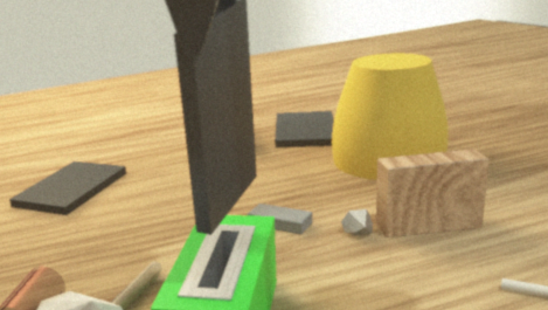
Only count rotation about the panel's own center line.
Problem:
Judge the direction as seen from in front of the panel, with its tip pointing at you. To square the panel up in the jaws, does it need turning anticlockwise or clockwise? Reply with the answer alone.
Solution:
clockwise
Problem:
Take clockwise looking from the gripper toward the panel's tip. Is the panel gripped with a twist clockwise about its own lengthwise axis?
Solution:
yes
